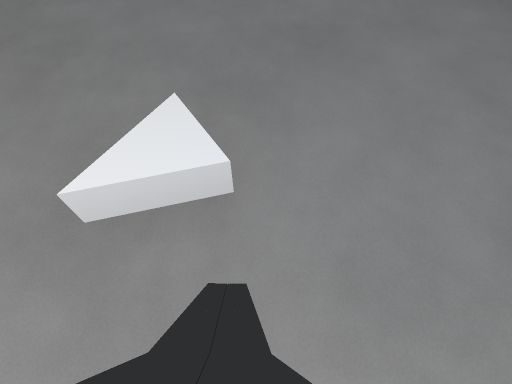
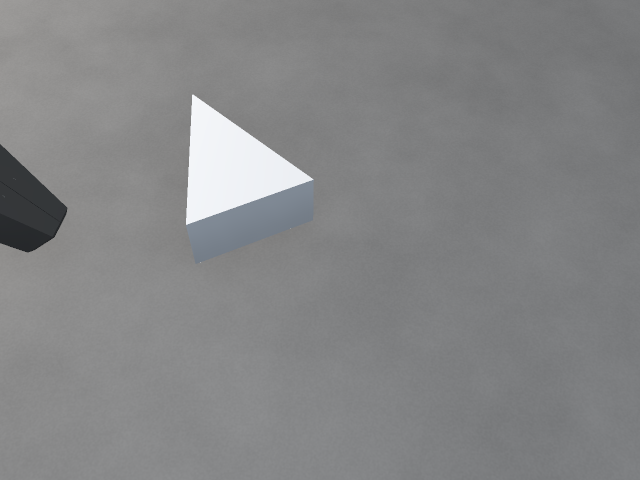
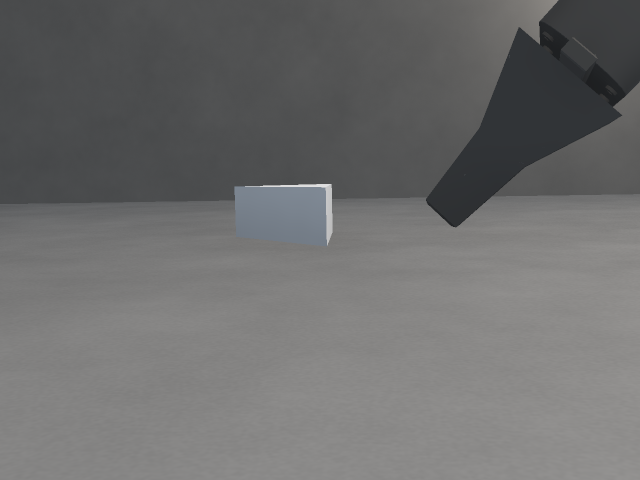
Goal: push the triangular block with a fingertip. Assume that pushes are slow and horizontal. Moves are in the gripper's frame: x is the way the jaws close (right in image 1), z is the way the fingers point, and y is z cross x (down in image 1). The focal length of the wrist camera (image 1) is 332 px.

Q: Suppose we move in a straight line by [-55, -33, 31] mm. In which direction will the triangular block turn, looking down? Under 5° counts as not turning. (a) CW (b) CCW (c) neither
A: a

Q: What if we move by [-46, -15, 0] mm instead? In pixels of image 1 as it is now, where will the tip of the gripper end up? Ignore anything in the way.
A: [82, 261]
